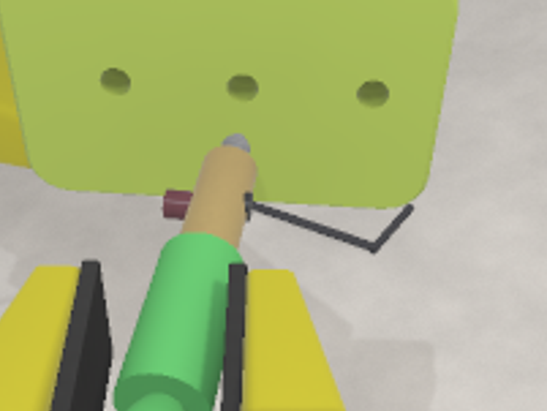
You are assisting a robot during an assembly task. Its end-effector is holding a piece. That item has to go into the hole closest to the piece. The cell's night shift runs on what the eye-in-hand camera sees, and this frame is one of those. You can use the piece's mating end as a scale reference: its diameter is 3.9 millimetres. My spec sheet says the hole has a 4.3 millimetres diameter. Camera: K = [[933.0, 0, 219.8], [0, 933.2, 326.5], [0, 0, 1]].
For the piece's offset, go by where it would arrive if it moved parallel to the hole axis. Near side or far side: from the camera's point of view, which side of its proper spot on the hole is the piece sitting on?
Far side
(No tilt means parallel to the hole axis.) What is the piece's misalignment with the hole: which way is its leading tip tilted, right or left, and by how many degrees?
Right, 4 degrees
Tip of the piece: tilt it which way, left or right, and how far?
4° to the left
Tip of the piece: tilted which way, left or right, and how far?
4° to the right
